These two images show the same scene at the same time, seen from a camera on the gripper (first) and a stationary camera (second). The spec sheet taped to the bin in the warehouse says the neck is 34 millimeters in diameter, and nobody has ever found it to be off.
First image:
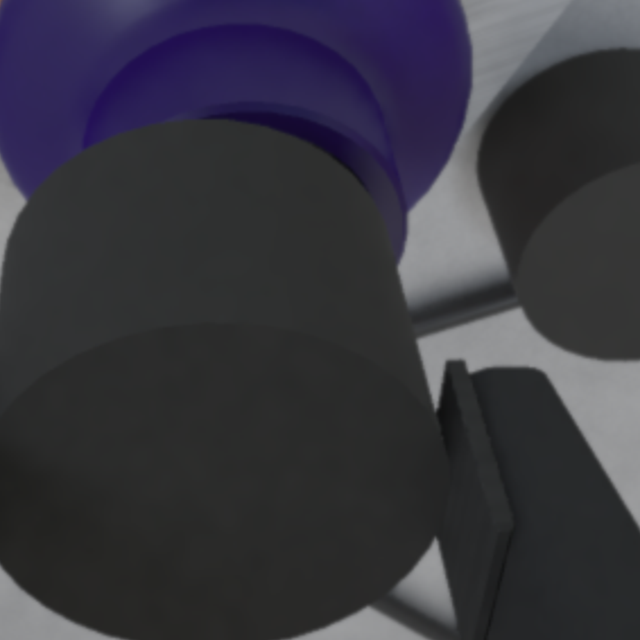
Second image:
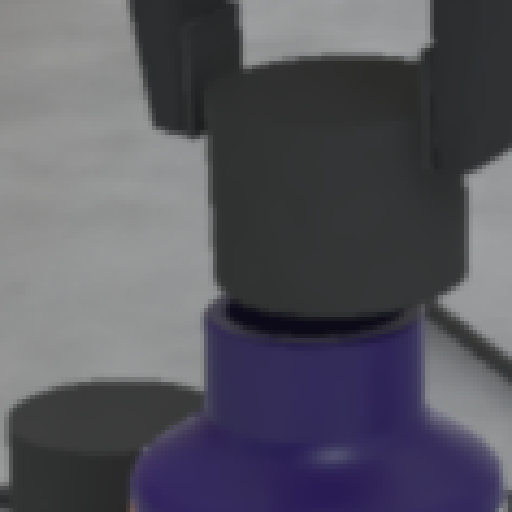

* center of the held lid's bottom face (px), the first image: (197, 283)
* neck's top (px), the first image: (243, 243)
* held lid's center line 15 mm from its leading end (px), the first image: (203, 387)
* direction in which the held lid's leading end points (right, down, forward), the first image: [0.00, -0.58, 0.81]
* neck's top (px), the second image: (313, 308)
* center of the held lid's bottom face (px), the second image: (340, 272)
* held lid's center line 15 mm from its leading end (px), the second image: (337, 178)
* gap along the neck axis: 6.5 mm
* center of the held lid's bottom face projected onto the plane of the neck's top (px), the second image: (341, 314)
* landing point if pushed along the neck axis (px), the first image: (194, 241)

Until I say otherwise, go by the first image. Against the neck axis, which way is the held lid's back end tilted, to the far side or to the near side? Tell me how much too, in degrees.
2° to the near side

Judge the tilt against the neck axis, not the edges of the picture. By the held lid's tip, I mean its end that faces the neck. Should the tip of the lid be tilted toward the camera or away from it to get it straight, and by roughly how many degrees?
Toward the camera, 2°

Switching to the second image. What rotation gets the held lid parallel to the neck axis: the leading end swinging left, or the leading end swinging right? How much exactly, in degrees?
1° left

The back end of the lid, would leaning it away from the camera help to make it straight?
Yes

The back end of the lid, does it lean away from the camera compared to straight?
No

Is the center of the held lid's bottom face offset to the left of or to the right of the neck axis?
right

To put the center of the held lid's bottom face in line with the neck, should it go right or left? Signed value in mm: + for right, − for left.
-4.2
